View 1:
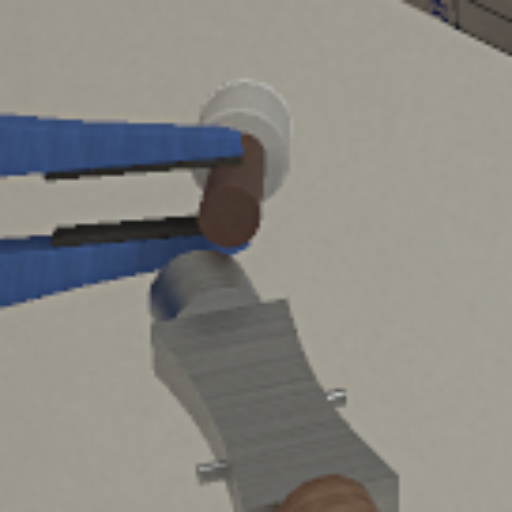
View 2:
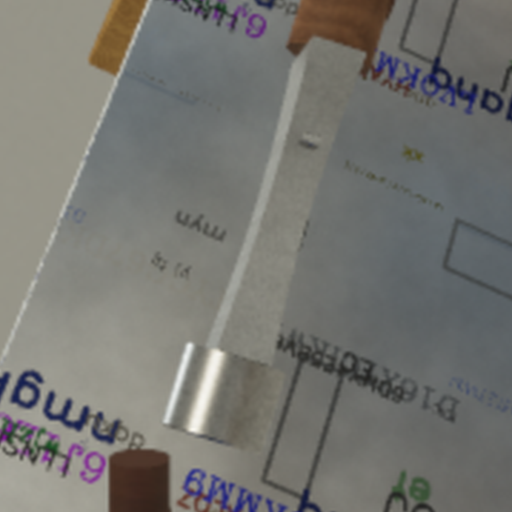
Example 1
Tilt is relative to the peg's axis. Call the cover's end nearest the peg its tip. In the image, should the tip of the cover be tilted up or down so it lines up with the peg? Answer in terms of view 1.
down
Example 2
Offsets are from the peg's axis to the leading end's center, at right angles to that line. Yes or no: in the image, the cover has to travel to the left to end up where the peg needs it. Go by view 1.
No
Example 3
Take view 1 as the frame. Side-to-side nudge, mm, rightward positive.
3.4 mm
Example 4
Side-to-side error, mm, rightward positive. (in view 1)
-3.4 mm
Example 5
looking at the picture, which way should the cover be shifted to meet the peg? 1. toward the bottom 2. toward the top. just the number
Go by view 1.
2
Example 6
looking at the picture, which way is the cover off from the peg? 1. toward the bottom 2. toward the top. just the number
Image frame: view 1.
1
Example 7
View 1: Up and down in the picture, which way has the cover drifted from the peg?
Down
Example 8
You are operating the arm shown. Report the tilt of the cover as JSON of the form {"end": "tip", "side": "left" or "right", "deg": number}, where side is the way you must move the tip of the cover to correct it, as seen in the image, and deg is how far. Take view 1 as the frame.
{"end": "tip", "side": "right", "deg": 17}
